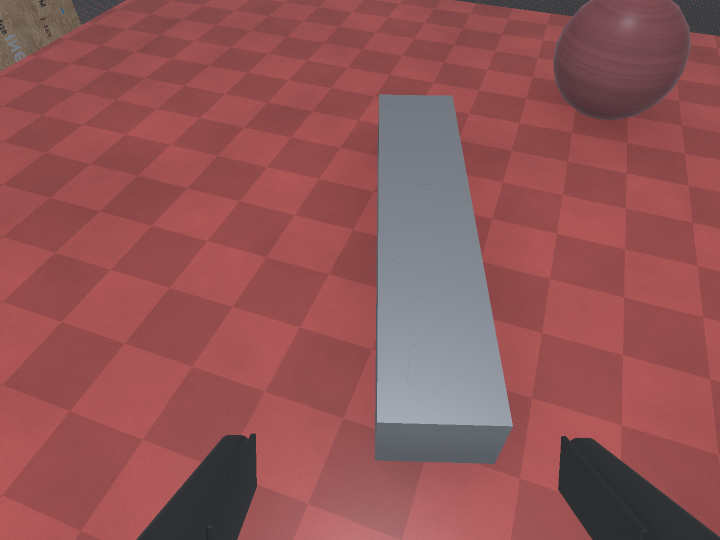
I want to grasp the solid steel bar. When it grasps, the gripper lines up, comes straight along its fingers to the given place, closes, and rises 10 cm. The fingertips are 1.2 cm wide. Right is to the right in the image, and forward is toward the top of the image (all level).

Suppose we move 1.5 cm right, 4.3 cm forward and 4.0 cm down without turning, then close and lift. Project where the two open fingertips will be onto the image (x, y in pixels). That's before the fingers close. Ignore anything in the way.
(339, 381) and (537, 382)

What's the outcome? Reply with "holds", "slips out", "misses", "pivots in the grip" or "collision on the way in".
pivots in the grip

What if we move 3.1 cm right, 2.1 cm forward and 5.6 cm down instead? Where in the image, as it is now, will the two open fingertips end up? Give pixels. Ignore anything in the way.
(388, 466) and (589, 468)

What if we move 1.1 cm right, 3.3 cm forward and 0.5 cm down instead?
(317, 343) and (560, 345)

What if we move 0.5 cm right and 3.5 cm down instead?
(296, 513) and (541, 516)

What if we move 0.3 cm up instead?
(254, 454) and (562, 457)

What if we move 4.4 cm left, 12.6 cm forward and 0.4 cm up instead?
(181, 122) and (353, 123)

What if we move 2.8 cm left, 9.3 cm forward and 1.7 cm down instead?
(219, 223) and (398, 224)

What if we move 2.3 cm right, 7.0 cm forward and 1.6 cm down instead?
(364, 268) and (560, 269)
